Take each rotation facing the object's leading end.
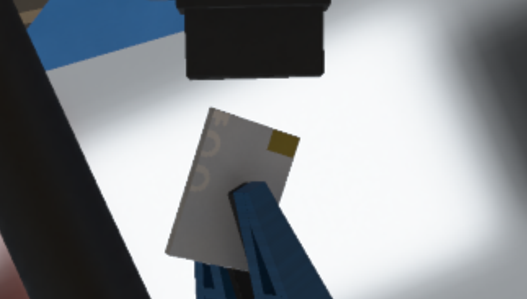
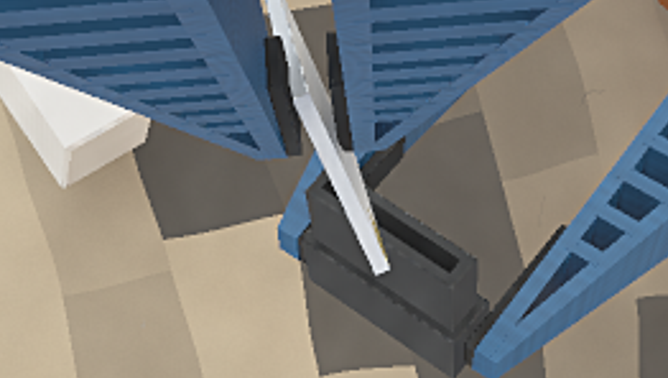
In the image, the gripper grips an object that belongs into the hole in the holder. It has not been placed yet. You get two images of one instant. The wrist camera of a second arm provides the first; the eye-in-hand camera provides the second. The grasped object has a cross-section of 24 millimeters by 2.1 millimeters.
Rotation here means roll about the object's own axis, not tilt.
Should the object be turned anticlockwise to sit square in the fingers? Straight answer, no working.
Yes
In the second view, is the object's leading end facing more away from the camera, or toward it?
Away
